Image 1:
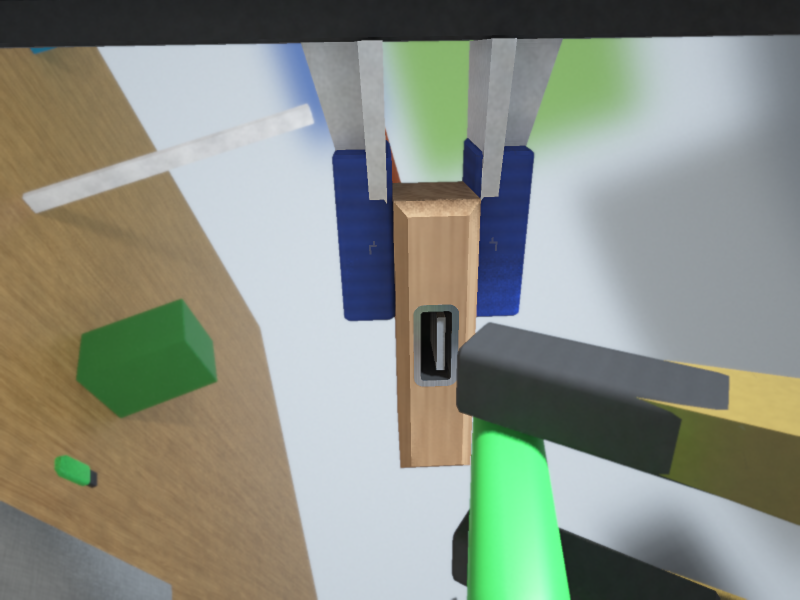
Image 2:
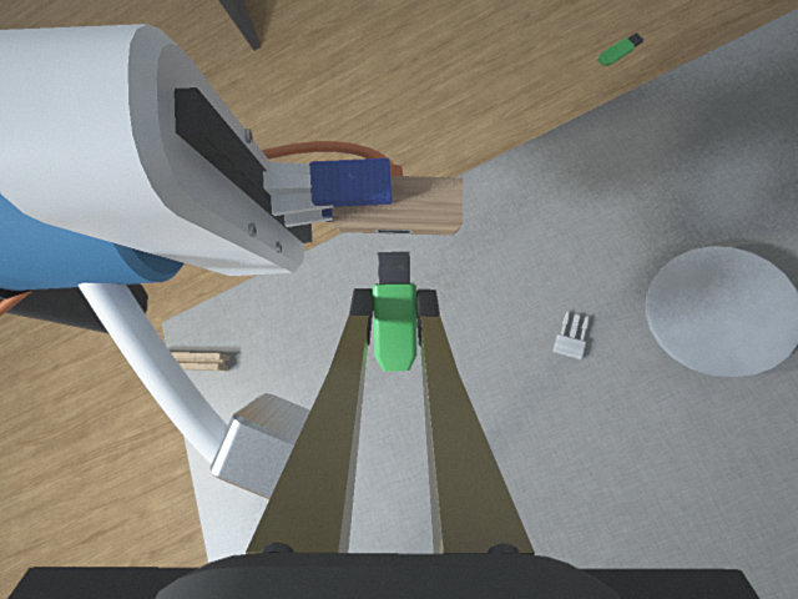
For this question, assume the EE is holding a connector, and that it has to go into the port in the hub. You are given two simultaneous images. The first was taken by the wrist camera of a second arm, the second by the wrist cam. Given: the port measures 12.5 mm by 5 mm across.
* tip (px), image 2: (393, 251)
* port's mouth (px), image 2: (393, 231)
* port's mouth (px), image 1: (436, 346)
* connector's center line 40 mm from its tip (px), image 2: (396, 355)

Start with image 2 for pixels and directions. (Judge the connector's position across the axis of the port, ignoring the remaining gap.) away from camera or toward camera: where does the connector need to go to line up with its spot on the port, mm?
away from camera, 8.3 mm

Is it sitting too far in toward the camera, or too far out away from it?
Too far in toward the camera
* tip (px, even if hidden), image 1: (499, 375)
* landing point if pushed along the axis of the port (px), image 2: (394, 226)
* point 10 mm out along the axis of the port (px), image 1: (443, 378)
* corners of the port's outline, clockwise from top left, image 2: (377, 229), (410, 230), (409, 233), (378, 232)

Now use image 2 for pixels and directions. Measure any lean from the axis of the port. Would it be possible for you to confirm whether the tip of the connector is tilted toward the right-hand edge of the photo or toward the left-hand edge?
It is tilted toward the left-hand edge.

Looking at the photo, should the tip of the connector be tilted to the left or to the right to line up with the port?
To the right.
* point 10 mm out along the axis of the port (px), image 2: (393, 256)

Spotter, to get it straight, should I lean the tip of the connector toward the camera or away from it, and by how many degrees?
Away from the camera, 11°

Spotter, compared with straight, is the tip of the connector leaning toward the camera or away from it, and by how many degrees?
Toward the camera, 11°
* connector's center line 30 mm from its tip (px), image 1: (508, 553)
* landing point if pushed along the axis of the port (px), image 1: (486, 345)

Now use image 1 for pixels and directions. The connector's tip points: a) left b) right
b

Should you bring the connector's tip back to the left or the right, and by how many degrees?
The left, 11°
